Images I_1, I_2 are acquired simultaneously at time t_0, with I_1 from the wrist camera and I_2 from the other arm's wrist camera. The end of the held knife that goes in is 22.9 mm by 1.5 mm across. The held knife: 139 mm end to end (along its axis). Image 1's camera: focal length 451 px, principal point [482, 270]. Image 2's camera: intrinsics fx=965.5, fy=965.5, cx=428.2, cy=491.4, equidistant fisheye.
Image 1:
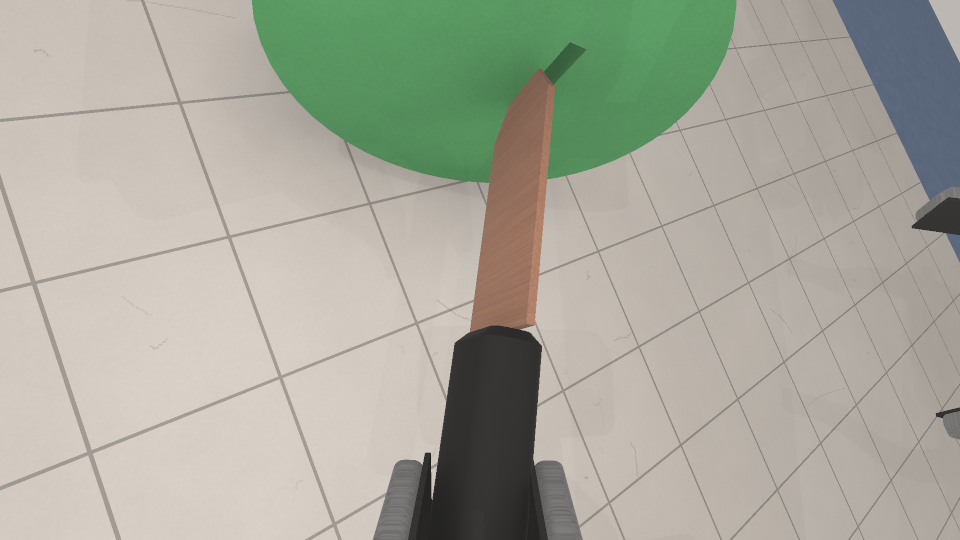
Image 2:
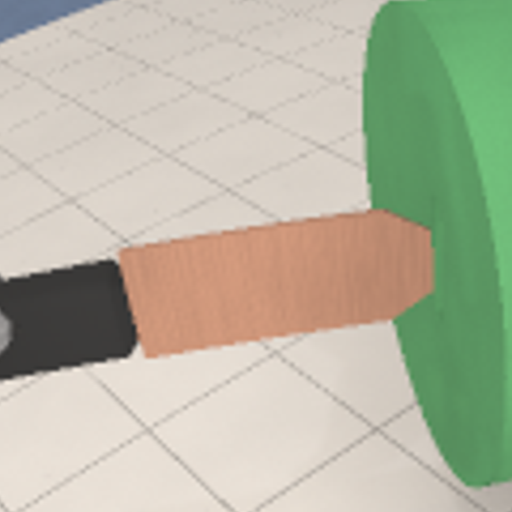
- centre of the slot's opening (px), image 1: [541, 86]
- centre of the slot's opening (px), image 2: [437, 260]
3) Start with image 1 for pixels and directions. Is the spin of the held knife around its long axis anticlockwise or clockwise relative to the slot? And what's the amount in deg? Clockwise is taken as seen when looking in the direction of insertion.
1 degree anticlockwise
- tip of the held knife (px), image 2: [431, 260]
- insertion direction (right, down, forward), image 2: [0.96, -0.22, 0.18]
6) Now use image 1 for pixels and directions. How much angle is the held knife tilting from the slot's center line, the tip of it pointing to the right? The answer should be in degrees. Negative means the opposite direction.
+4
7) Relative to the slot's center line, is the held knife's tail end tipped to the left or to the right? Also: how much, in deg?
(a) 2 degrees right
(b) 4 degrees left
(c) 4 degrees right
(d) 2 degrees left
b
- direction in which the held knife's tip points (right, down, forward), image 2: [0.98, -0.16, 0.12]
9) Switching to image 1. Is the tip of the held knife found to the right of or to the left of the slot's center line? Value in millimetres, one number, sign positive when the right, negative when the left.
-3.5
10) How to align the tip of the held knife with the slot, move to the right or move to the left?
right
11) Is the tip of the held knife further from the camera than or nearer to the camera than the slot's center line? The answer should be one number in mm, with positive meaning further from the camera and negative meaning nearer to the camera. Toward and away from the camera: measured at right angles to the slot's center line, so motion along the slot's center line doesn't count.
+0.1
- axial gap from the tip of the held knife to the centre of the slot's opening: 0.2 mm
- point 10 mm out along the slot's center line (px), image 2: [381, 270]
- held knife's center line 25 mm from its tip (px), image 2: [290, 280]
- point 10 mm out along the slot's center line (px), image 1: [541, 126]
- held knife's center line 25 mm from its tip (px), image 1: [513, 191]
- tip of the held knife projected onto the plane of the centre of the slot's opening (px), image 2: [432, 260]
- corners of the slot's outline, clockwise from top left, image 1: [570, 42], [586, 49], [519, 120], [505, 115]
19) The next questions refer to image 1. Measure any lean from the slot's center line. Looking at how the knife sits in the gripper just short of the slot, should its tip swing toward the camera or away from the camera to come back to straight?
Its tip should swing 3° toward the camera.
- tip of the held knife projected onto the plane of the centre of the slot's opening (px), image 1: [525, 86]
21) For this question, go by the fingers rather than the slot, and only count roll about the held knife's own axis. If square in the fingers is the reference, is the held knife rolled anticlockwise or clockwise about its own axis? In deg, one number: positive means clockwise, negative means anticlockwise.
+24
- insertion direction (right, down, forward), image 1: [0.04, -0.96, 0.29]
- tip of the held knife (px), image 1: [524, 87]
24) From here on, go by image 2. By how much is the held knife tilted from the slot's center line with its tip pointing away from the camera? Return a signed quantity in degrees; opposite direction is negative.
-4
